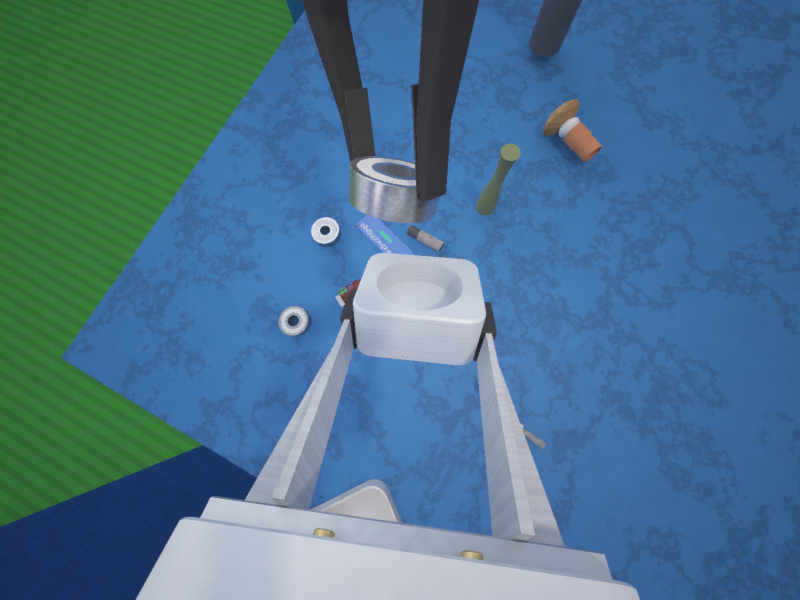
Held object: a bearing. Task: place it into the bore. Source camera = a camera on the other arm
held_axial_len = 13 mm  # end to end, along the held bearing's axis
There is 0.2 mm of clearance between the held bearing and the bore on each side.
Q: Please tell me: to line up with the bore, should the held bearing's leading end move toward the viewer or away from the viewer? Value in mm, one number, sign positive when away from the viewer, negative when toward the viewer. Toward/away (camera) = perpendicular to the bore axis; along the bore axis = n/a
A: -16.4
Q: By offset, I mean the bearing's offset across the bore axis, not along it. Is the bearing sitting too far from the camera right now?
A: Yes
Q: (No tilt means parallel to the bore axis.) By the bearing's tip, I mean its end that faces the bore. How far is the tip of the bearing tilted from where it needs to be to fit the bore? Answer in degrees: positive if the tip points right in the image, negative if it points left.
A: -8.1°
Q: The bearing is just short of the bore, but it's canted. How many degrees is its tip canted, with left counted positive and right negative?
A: +8.1°
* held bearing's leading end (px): (392, 202)
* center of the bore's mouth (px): (419, 281)
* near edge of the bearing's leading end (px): (389, 221)
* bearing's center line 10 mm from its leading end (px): (396, 178)
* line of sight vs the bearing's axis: 69.1°
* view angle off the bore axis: 55.3°
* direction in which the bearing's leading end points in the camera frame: [-0.17, 0.76, 0.63]
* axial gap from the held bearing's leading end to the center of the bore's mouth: 29.1 mm
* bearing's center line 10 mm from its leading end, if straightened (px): (393, 178)
